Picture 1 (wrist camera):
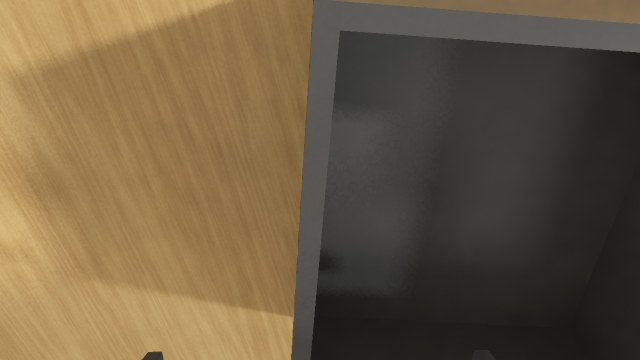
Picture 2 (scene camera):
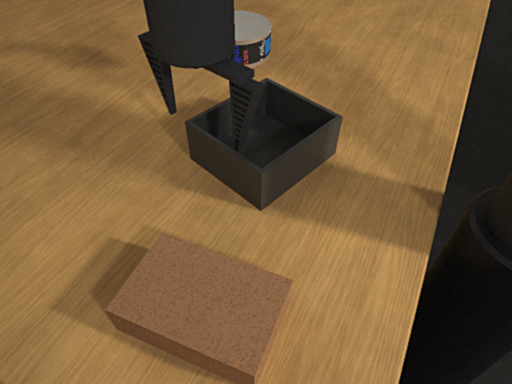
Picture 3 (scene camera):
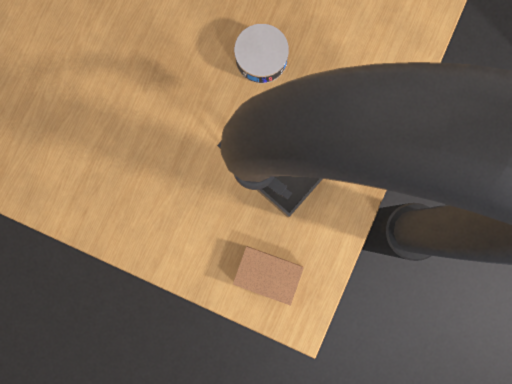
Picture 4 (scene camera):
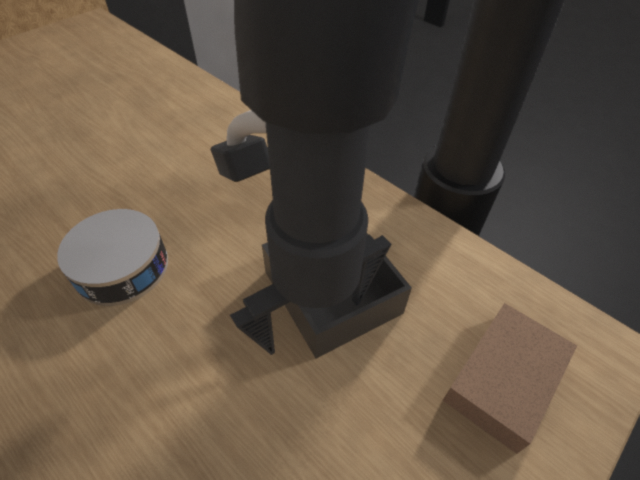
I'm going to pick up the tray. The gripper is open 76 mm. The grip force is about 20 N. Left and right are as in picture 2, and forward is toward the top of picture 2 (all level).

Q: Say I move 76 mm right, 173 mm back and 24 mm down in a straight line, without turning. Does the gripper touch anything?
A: Yes.
